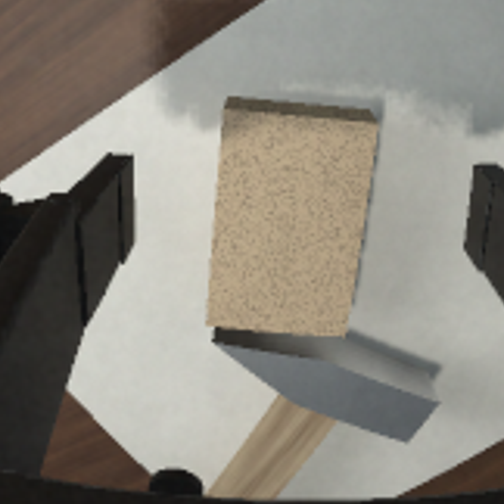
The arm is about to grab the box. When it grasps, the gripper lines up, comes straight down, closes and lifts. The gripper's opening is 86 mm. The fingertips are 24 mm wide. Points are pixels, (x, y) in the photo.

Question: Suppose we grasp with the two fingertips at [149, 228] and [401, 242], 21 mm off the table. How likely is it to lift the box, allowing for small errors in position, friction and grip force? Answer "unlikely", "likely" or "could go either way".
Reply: could go either way
